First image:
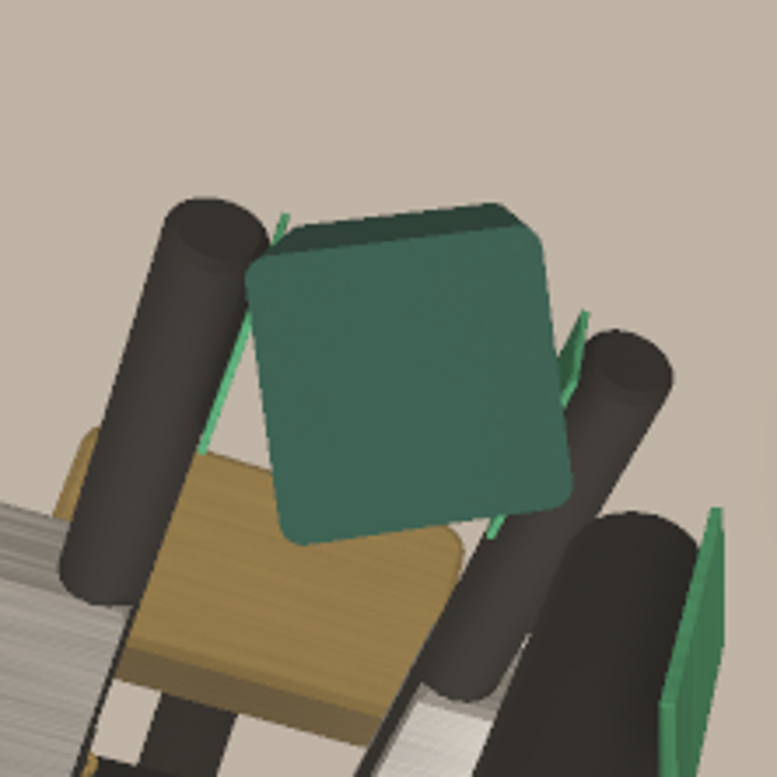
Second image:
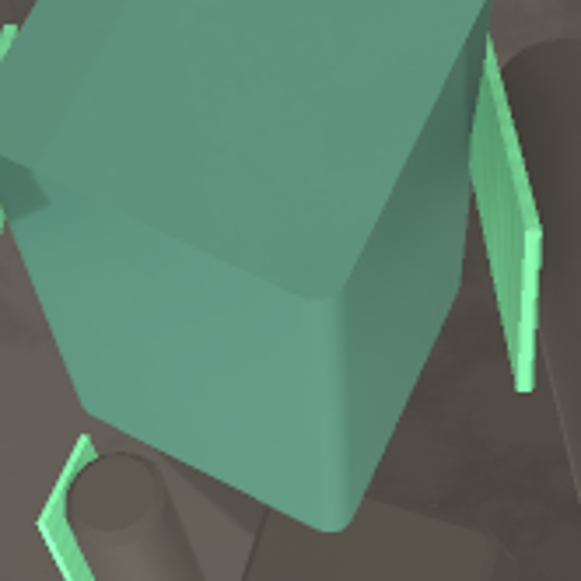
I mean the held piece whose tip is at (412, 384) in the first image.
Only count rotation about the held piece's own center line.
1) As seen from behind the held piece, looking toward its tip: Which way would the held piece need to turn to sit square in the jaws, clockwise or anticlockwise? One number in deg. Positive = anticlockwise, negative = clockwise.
+26
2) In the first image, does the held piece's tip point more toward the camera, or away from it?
toward
